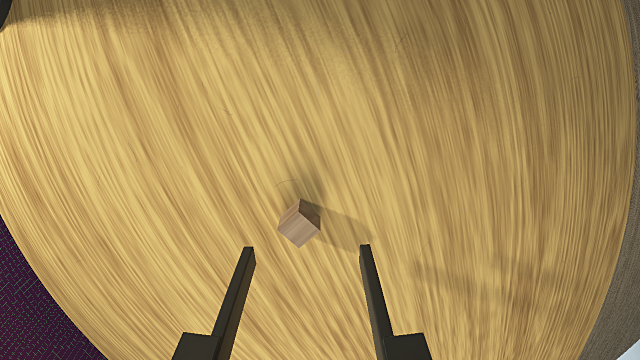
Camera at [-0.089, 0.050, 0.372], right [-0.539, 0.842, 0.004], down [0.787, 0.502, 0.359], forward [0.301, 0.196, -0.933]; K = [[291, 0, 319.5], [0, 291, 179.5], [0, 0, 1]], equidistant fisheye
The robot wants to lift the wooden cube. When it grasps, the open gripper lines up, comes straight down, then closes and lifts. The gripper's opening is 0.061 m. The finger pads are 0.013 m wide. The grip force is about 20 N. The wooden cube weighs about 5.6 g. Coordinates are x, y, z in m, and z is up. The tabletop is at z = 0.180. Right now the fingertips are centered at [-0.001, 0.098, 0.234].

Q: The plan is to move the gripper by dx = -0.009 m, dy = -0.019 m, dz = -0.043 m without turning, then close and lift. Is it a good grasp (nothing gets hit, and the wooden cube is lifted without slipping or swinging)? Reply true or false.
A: false

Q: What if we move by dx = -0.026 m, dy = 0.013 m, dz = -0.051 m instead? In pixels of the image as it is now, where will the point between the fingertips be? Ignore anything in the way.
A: [344, 196]

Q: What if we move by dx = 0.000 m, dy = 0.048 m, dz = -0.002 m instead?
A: [371, 284]
